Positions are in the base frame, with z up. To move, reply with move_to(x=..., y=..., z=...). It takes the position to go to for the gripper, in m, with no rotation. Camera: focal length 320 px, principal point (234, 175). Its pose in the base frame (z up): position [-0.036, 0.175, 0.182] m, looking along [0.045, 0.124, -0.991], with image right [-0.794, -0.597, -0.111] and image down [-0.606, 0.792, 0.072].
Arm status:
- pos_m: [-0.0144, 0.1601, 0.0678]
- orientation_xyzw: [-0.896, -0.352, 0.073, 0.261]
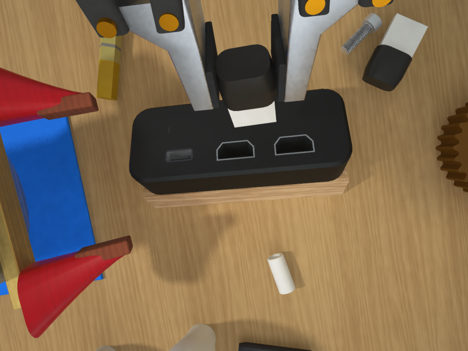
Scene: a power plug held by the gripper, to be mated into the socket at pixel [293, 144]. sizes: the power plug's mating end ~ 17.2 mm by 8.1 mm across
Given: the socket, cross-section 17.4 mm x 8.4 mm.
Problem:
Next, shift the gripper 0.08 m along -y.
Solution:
move_to(x=-0.0144, y=0.0801, z=0.0678)
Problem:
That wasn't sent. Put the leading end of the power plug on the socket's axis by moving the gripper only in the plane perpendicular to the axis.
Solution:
move_to(x=-0.0283, y=0.1505, z=0.0688)
